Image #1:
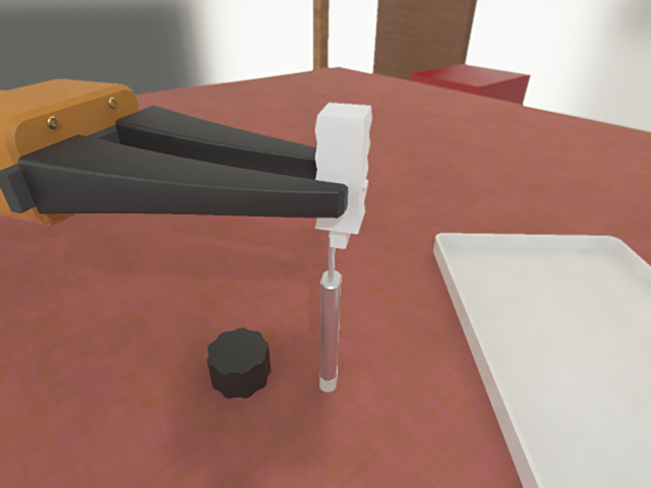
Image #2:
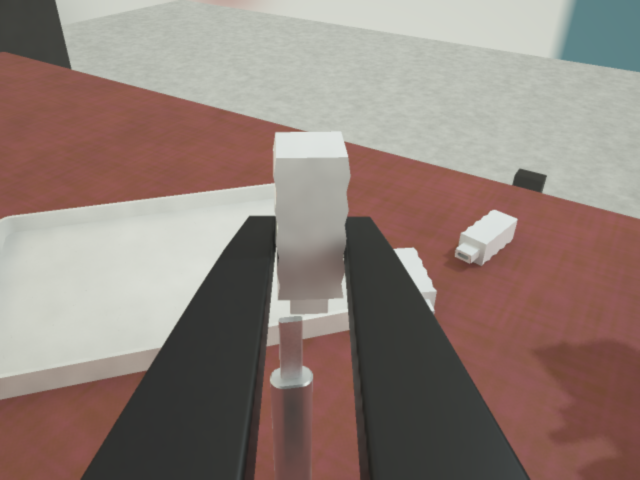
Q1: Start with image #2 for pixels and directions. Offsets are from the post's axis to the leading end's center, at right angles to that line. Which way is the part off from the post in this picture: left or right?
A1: right

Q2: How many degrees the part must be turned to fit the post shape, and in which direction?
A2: 5° counterclockwise

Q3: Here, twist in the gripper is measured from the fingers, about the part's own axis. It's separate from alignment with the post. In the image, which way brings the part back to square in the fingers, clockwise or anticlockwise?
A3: clockwise

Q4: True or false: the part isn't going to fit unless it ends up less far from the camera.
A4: True

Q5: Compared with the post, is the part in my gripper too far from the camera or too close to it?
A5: It's too far from the camera.
